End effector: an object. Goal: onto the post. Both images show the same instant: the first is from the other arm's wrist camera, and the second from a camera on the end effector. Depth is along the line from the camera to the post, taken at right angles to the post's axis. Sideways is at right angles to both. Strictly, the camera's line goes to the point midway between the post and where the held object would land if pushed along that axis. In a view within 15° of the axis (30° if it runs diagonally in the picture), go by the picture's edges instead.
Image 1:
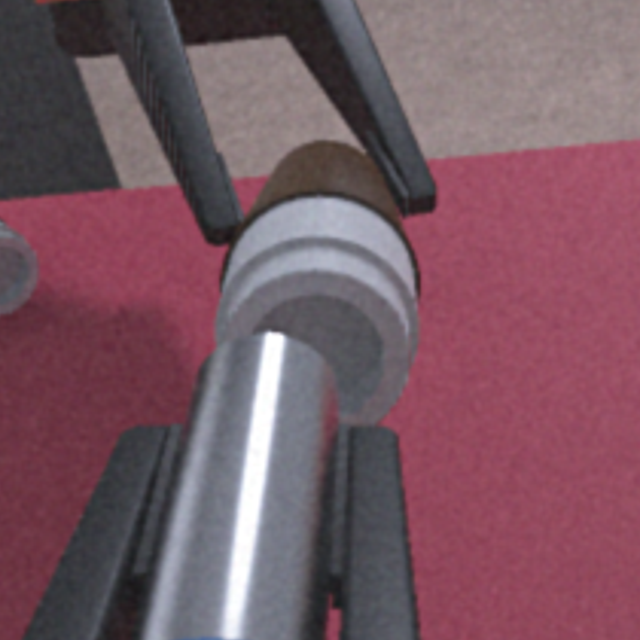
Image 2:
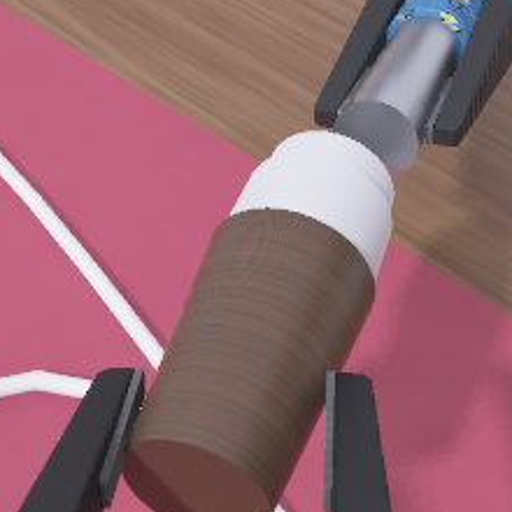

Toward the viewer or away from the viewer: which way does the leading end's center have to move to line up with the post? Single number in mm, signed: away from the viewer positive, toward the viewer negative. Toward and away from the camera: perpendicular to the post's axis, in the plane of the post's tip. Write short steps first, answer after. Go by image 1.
Image 1: leading end at [315, 359], post at [266, 397]
Image 2: leading end at [330, 183], post at [375, 140]
Let g be the gap along the axis, d the offset away from image 1's camera, and s the offset to the right in image 1
s ≈ 5.6 mm
In image 1 it looks 5.6 mm out along the axis: 0.59 g - 0.81 d + 0.02 s = 5.6
In image 2 it looks 11.3 mm out along the axis: 0.54 g + 0.72 d + 0.44 s = 11.3
Solving: g = 12.9 mm, d = 2.6 mm
So: -2.6

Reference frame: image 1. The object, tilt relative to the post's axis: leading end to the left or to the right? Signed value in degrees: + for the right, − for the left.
0

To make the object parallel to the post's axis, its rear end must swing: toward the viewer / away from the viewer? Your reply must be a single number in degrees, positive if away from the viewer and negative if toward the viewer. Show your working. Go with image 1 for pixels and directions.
Leading end at [315, 359]
50 mm back along its center line: [324, 230]
If it were straight, that would be at [331, 189]
The difference has a component of 39.9 px away from the viewer
At about 5.24 px/mm, that's 39.9 / 5.24 = 7.6 mm
Its rear end leans asin(7.6 / 50) = 9° that way, so its leading end points toward the viewer
So: -9
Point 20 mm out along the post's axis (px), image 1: [279, 308]
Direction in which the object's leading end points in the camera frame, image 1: [0.03, 0.24, -0.97]
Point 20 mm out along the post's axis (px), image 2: [345, 191]
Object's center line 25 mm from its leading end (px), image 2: [290, 274]
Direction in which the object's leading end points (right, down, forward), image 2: [0.27, -0.58, 0.77]
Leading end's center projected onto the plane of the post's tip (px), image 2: [350, 151]
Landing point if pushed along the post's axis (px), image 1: [309, 420]

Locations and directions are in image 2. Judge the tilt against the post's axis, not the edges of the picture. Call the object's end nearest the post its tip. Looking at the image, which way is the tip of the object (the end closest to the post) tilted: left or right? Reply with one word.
left

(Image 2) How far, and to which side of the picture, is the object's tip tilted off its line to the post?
5° to the left
